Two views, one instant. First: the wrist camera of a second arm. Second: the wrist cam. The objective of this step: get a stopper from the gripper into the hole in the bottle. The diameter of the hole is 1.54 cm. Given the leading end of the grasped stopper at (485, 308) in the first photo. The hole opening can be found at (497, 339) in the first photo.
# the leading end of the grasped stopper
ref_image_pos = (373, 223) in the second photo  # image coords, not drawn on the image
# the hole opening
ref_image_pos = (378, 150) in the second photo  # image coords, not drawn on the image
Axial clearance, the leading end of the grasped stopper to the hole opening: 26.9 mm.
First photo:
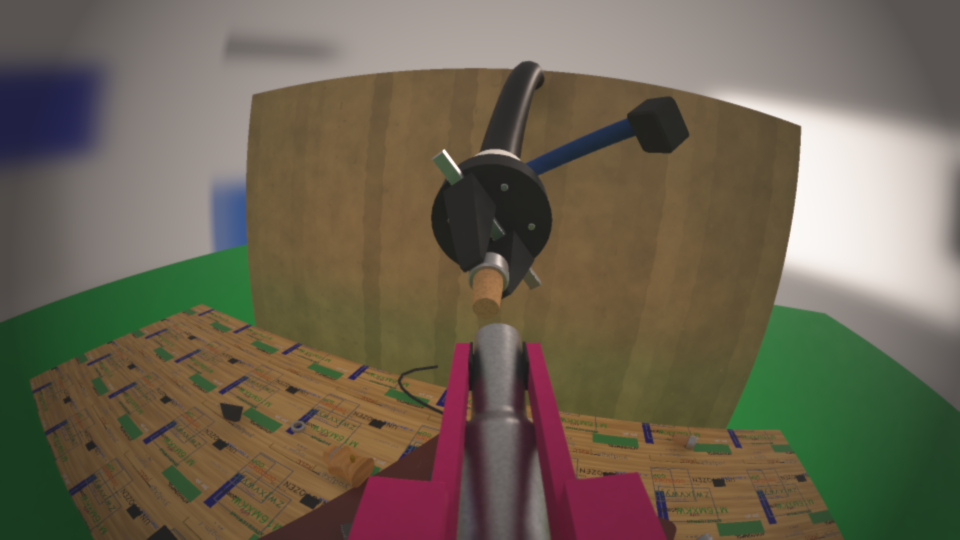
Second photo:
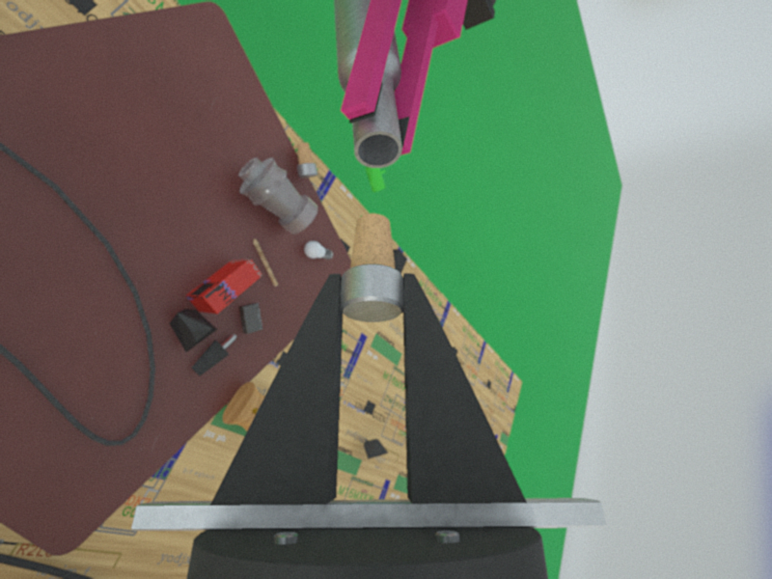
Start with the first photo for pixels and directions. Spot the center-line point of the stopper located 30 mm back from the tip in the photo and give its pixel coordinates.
(488, 273)
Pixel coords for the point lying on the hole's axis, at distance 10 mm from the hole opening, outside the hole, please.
(496, 321)
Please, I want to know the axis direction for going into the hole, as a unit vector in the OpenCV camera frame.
[0.00, 0.59, -0.80]
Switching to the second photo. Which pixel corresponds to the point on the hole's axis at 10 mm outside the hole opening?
(380, 171)
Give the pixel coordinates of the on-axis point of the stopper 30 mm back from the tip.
(372, 298)
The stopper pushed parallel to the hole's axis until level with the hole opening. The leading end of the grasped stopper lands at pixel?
(367, 168)
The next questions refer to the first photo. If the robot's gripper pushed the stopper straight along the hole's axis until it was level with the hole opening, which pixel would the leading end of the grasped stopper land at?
(485, 353)
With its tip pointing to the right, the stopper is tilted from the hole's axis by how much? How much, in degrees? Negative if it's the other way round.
-2
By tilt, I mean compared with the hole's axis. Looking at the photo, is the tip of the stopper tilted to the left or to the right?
To the left.
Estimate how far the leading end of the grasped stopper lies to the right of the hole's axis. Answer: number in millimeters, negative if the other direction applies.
-4.7
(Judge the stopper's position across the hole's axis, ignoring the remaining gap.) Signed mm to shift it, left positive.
-4.7 mm
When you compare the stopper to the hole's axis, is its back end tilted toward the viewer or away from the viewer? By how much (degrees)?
away, 4 degrees
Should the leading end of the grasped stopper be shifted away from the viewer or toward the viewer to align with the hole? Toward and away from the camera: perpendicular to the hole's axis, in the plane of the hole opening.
toward
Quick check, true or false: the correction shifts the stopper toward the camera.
True
